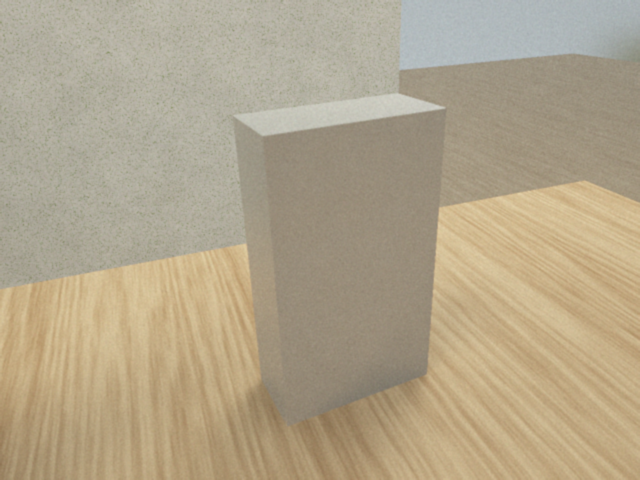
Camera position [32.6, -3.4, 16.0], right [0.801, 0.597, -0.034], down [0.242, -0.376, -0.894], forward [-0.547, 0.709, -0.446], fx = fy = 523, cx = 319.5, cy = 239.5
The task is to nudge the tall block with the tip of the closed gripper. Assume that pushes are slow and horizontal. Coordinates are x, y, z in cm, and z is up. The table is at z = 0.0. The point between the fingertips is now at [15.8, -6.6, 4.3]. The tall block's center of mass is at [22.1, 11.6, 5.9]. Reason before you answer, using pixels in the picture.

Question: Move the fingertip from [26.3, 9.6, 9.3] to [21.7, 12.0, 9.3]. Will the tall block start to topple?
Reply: Center of mass: [341, 260]
Path: [417, 226] to [336, 176]
The push is 9.3 cm up, and the edge of the base is 1.6 cm past the center of mass.
Tipping takes table friction over about 0.2, and most tables have more.
Answer: Yes
